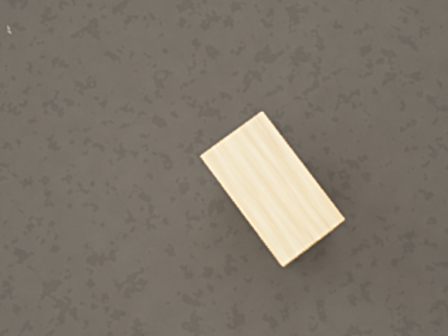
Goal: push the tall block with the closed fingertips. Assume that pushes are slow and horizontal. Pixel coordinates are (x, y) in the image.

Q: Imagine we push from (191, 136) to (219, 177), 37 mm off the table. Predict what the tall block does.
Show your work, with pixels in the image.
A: In the image, it goes mostly down.
The center of mass is at (274, 199).
The push's line passes left of the center of mass.
Pushing down, left of the center of mass, turns it counterclockwise.
Answer: It slides, and turns counterclockwise by about 15° (seen from above).
